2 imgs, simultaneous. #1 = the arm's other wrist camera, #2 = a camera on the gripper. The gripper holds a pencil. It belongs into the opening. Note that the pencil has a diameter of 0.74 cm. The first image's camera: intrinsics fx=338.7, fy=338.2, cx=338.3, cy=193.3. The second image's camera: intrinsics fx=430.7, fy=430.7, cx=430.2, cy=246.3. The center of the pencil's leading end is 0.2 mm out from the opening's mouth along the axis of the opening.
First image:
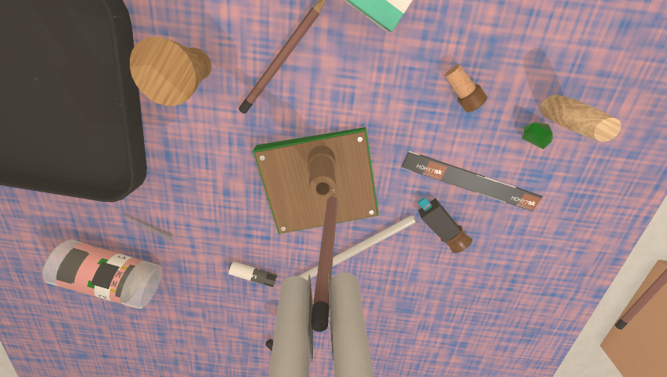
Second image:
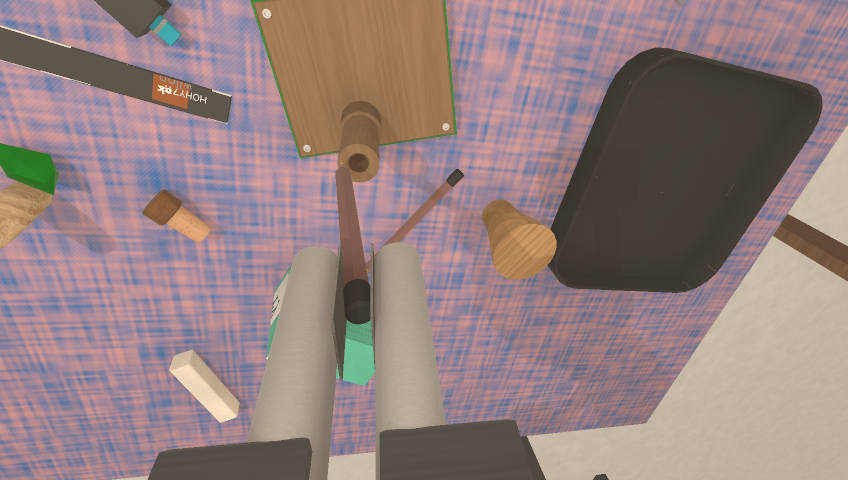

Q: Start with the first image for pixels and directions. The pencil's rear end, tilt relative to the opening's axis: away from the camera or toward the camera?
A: away

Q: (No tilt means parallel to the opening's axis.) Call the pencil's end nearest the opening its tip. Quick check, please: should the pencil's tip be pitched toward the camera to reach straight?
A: No
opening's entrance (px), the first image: (322, 189)
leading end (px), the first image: (333, 189)
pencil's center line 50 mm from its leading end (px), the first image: (329, 231)
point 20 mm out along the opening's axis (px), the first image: (323, 201)
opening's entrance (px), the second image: (358, 163)
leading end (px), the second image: (342, 162)
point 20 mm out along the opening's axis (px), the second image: (357, 182)
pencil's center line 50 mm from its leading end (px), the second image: (347, 206)
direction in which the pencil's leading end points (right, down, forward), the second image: [-0.21, -0.49, 0.85]
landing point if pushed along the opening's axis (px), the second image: (342, 162)
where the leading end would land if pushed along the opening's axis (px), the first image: (333, 189)

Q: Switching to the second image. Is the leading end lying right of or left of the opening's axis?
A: left
